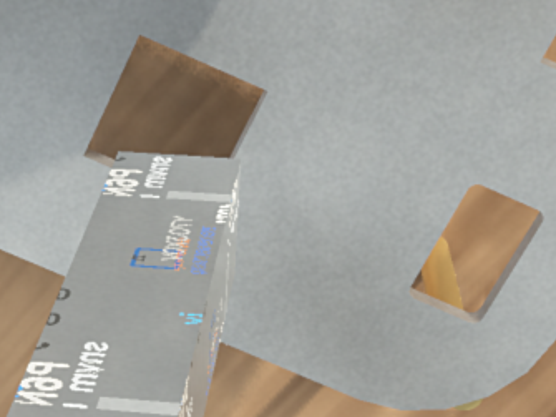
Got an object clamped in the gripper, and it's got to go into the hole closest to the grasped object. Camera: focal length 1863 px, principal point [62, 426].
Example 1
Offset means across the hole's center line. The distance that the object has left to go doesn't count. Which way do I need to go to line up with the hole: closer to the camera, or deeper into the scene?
Closer to the camera.
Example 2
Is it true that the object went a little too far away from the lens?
Yes
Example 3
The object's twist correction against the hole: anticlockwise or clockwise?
The twist correction is clockwise.
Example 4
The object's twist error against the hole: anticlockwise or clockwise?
The twist error is anticlockwise.
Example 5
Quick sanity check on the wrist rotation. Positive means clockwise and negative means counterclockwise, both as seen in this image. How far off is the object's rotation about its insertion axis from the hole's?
-23°
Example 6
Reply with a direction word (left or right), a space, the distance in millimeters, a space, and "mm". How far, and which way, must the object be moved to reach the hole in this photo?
left 1.1 mm
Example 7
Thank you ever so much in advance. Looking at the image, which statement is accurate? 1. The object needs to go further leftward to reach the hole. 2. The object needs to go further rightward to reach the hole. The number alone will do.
1
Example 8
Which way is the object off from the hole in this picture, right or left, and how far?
Right, 1.1 mm
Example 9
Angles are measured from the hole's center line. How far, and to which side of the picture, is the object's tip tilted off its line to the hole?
5° to the right
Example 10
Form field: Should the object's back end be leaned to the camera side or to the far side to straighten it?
The back end should be leaned 2° to the far side.
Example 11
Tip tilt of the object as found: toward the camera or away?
As found, the tip is tilted 2° away from the camera.
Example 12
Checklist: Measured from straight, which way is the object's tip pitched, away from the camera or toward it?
The tip is pitched 2° away from the camera.
